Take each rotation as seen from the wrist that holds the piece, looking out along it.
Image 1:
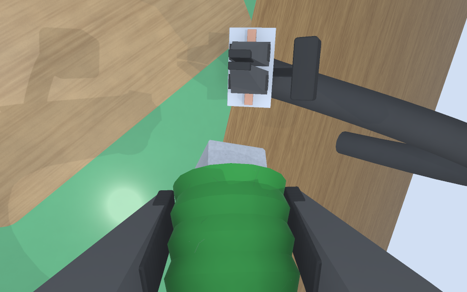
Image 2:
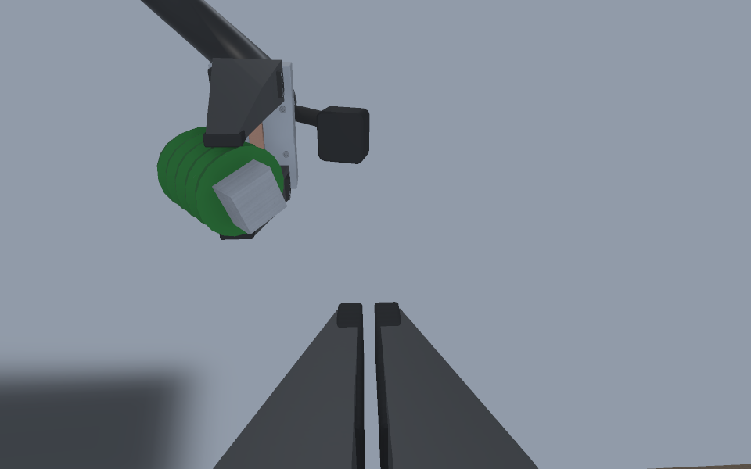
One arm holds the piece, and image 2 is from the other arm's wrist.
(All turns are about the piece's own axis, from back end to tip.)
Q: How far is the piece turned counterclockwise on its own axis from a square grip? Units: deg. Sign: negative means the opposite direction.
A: -19
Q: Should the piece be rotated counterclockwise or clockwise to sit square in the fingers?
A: Counterclockwise
